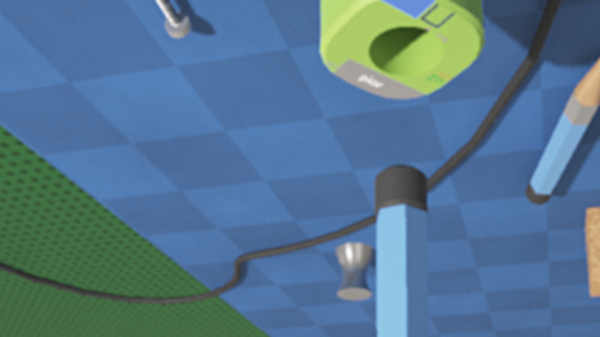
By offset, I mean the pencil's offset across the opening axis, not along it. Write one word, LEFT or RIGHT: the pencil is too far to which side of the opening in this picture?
LEFT

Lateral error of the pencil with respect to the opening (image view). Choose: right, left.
Left

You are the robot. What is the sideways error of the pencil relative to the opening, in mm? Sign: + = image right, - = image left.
-1.4 mm

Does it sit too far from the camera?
Yes.

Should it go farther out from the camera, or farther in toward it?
Farther in toward the camera, 0.9 mm.
